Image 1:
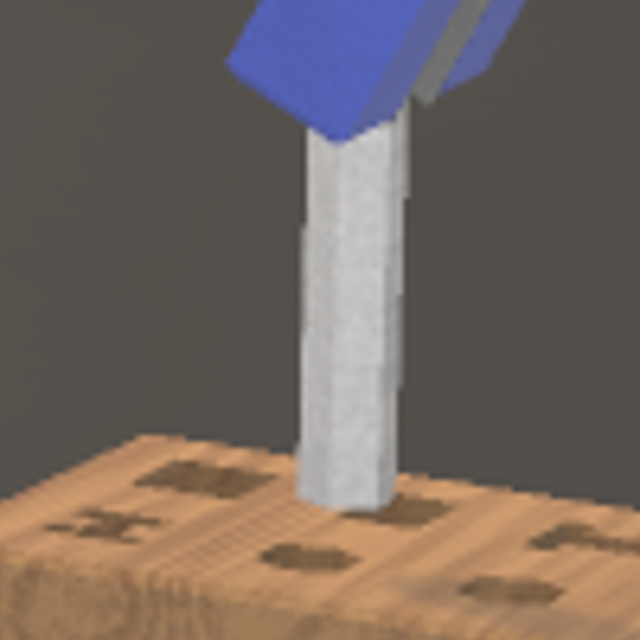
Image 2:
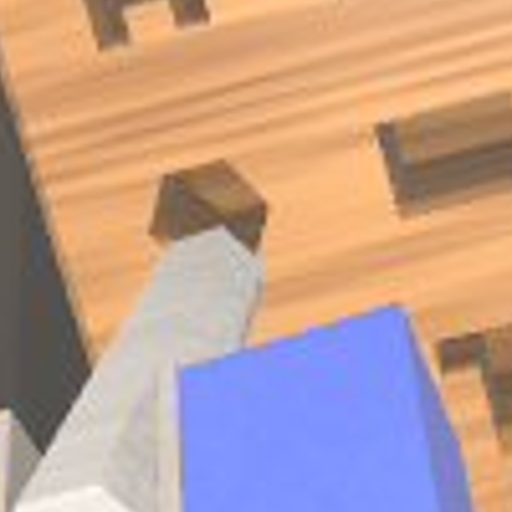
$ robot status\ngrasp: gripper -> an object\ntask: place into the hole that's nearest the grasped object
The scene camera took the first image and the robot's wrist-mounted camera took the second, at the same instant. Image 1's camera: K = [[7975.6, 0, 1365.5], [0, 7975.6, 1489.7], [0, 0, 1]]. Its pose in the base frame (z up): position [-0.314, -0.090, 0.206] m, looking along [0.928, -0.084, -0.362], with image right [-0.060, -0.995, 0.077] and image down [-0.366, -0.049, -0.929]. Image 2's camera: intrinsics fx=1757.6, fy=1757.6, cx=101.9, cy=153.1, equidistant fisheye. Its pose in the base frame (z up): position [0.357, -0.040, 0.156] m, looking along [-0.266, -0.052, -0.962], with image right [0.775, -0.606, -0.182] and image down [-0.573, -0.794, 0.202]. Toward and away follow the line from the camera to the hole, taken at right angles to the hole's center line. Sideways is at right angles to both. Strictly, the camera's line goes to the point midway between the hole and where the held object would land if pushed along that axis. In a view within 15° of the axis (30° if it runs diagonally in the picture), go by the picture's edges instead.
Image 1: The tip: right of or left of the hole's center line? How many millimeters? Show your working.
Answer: Tip at [346, 498], hole at [309, 558]
Gap along the axis ≈ 5.5 mm
Pushed straight in, it lands at [344, 564]
Its miss has a component of 35.1 px right
Scale that way ≈ 12.31 px/mm
Offset = 35.1 / 12.31 = 2.9 mm
So: right, 2.9 mm
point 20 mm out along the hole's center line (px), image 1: [316, 319]
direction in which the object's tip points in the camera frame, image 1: [-0.08, 0.93, 0.36]
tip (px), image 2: [211, 280]
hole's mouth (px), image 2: [208, 219]
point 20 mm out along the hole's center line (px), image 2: [168, 297]
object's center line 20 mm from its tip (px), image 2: [169, 373]
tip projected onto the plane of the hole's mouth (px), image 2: [220, 260]
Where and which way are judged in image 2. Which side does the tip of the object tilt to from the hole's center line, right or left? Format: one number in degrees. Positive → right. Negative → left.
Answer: 0
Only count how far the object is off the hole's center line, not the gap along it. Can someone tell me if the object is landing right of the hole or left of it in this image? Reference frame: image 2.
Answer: It's landing right of it.
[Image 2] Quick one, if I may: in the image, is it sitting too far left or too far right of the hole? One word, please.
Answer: right
